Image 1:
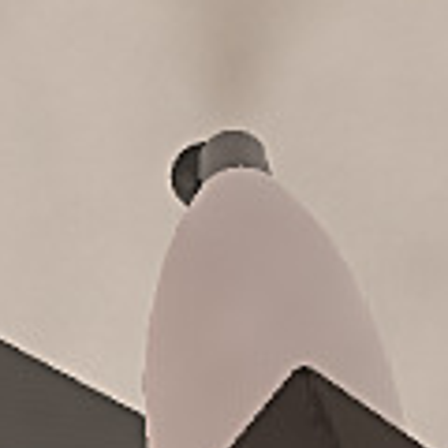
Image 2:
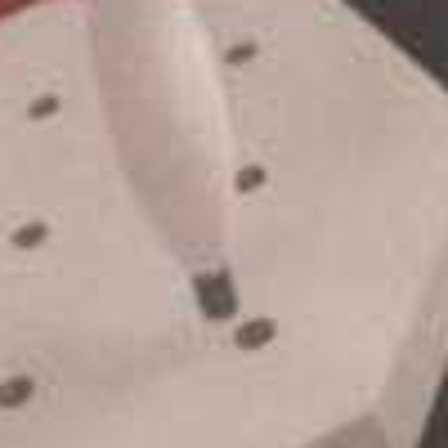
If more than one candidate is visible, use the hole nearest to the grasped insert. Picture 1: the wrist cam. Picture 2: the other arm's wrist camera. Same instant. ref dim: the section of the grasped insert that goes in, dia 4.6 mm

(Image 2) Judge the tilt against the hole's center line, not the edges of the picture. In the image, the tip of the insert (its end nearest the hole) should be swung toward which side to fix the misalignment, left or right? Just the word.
right
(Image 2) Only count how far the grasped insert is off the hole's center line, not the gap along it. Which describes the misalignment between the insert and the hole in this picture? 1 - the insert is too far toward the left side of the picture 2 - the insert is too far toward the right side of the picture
1
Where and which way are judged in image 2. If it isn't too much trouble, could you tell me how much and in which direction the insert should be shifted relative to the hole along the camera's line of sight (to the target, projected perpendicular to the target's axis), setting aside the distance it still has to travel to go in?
1.8 mm toward the camera
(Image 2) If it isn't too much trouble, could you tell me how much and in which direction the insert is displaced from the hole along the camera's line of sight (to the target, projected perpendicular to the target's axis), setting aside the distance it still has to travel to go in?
1.8 mm away from the camera
